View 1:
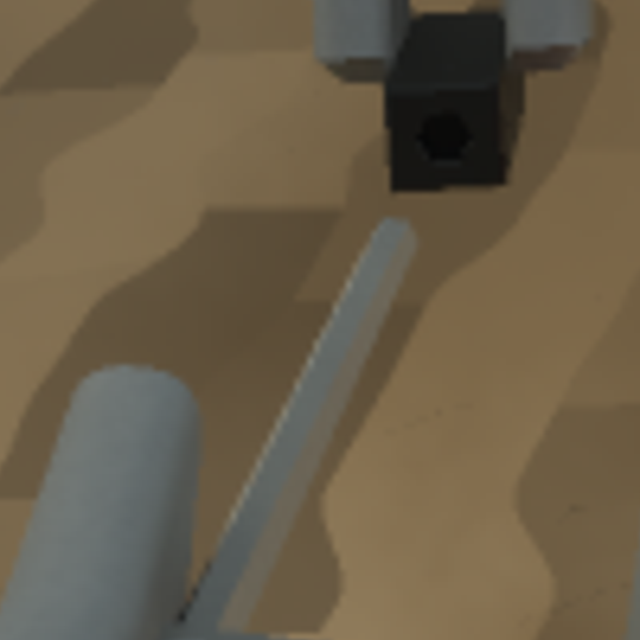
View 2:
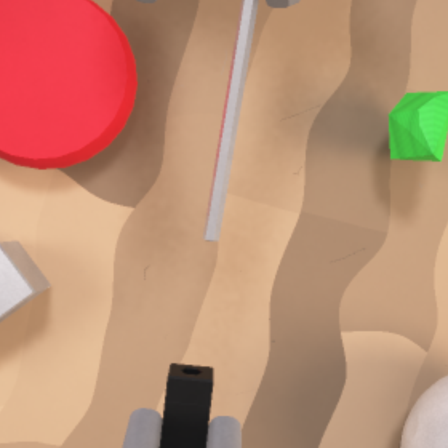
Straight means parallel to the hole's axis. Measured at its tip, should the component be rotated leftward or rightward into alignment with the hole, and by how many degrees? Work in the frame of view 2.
Rightward, 2.8°
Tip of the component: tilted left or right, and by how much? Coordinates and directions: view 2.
Left by 2.8°
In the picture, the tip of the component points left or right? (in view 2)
left
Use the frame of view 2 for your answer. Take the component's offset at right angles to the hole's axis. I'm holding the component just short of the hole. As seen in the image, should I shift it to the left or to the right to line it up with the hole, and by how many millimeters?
To the left, 0.8 mm
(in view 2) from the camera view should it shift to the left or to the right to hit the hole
to the left
